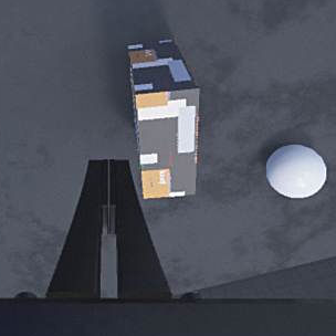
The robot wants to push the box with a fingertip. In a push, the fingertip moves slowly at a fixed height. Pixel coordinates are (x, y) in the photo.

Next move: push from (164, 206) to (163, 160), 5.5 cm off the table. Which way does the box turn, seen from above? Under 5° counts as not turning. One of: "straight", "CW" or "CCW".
straight
